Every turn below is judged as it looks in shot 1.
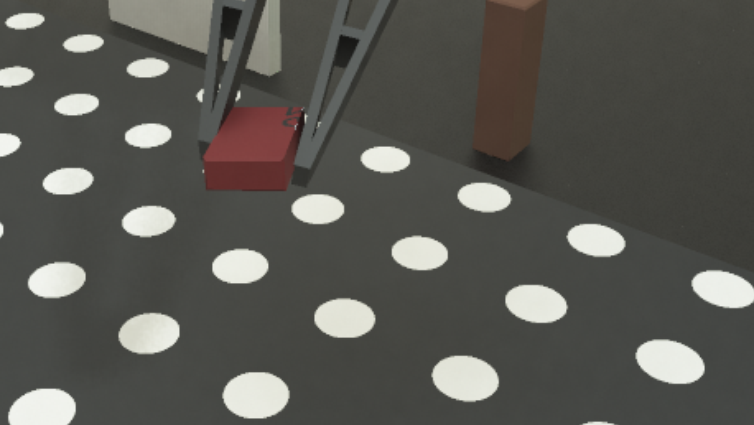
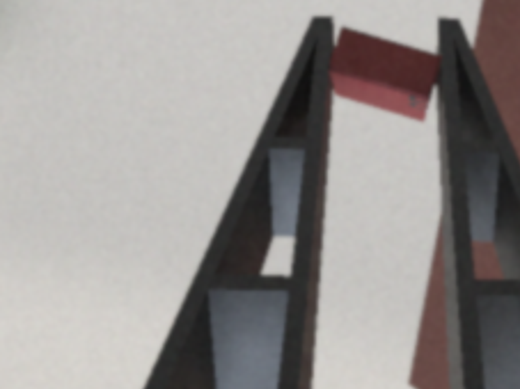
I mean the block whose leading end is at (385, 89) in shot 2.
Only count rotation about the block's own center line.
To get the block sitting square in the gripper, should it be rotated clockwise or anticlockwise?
Clockwise
